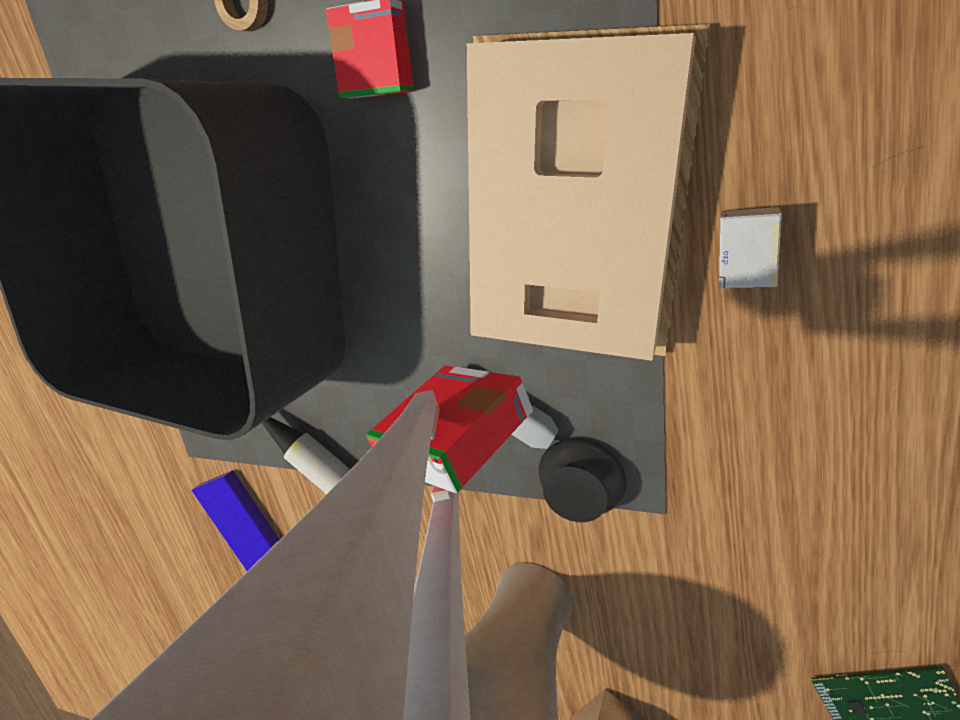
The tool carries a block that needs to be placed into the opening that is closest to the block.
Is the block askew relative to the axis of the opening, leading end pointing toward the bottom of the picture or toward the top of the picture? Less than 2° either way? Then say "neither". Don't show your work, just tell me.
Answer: up
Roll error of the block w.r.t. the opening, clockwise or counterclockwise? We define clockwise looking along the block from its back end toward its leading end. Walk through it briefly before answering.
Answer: Across its leading end, its midline runs from [481, 370] to [493, 401]
Matched to the opening, that would run from [485, 371] to [490, 399]
So it's rolled about 14° counterclockwise
So: counterclockwise
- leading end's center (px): [487, 386]
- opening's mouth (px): [560, 303]
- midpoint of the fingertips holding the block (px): [438, 435]
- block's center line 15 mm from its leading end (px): [451, 420]
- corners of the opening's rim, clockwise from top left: [524, 284], [599, 292], [597, 323], [523, 314]
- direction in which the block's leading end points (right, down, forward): [0.61, -0.56, 0.56]
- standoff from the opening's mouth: 78.1 mm
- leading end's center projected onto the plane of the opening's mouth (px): [560, 300]
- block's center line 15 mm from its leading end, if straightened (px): [465, 411]
